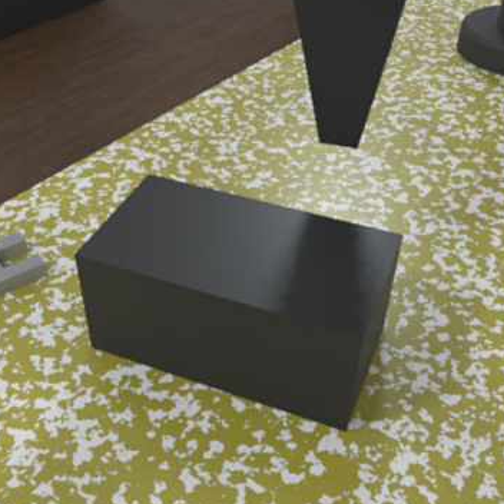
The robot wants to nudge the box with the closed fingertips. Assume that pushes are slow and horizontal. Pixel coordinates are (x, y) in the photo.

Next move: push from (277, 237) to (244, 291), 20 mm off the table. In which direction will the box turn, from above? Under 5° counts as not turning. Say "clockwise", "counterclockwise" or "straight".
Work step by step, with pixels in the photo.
In the photo, it goes mostly down.
The center of mass is at (240, 293). Projected to the push's height, it's at (240, 304).
The push's line passes through the center of mass.
Pushing down, through the center of mass, slides it with almost no turn.
Answer: straight
